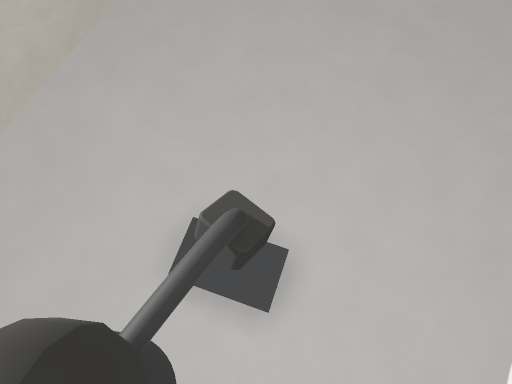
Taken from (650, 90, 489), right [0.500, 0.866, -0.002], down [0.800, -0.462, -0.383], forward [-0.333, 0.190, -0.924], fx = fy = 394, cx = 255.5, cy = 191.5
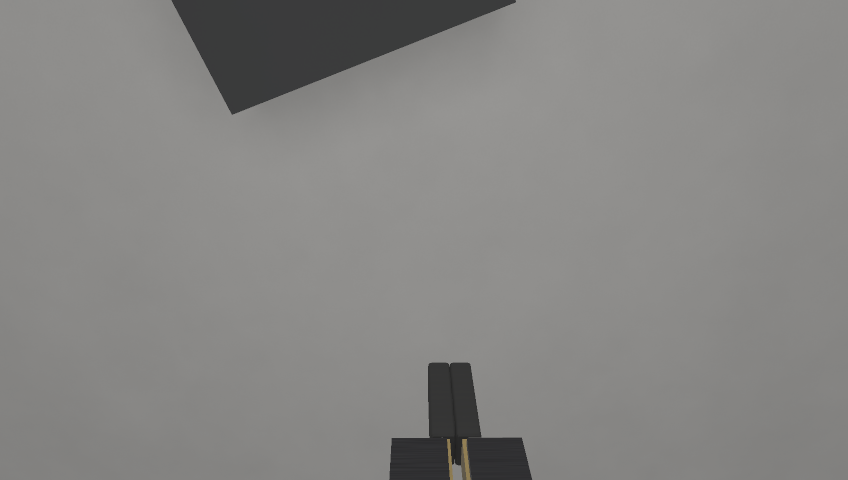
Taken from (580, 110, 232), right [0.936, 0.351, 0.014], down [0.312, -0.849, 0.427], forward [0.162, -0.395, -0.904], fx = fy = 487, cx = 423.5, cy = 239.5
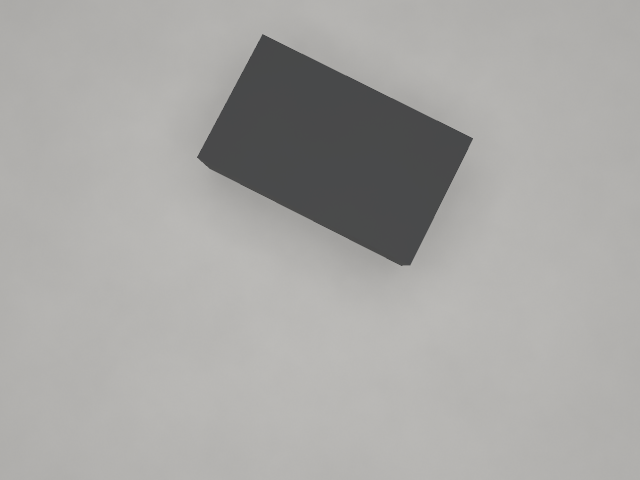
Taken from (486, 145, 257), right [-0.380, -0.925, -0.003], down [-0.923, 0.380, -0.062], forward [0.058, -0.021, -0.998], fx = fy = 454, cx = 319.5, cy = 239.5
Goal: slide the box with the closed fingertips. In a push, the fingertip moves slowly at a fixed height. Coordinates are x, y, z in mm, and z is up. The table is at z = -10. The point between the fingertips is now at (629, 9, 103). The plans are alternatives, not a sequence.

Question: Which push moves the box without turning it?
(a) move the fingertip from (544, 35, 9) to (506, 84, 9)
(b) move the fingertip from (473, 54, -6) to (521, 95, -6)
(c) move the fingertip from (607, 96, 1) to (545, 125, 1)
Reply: (b)
